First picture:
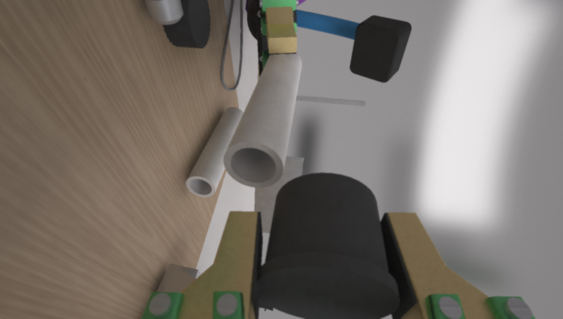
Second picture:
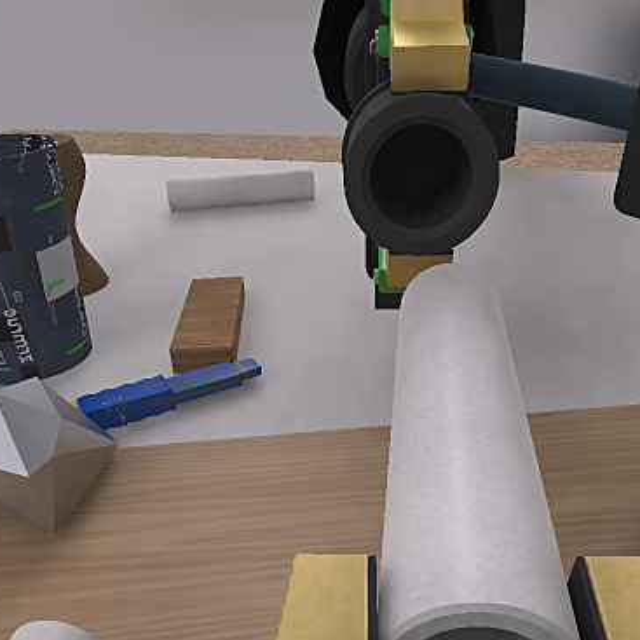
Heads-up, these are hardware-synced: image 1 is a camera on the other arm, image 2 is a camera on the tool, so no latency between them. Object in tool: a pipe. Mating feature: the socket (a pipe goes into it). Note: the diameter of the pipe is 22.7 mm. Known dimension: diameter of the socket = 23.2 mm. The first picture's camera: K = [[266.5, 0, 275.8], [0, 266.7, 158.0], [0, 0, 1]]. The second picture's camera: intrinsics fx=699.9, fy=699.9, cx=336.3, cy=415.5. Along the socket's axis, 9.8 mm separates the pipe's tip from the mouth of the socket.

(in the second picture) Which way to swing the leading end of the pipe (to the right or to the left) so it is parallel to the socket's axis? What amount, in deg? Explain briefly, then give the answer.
Leading end at (449, 310)
50 mm back along its center line: (458, 423)
If it were straight, that would be at (476, 424)
The difference has a component of 17.6 px to the left
At about 5.92 px/mm, that's 17.6 / 5.92 = 3.0 mm
Its rear end leans asin(3.0 / 50) = 3° that way, so its leading end points to the right
Answer: left, 3 degrees

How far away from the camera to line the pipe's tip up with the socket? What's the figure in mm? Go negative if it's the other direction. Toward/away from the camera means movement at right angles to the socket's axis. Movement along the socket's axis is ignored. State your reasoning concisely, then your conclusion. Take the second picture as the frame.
The second picture: leading end at (449, 310), socket at (421, 180)
The first picture: leading end at (253, 166), socket at (324, 206)
Let g be the gap along the axis, d the offset away from the second picture's camera, and s the offset to the right in the second picture
s ≈ -0.8 mm
In the second picture it looks 29.5 mm out along the axis: 0.23 g + 0.97 d + 0.01 s = 29.5
In the first picture it looks 13.8 mm out along the axis: 0.8 g + 0.23 d + 0.55 s = 13.8
Solving: g = 9.7 mm, d = 28.1 mm
Answer: -28.1
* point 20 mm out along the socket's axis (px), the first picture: (324, 166)
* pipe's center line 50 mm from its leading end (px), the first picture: (273, 102)
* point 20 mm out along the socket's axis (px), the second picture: (427, 203)
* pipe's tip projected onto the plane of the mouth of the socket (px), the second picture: (445, 294)
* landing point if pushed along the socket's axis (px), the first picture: (247, 186)
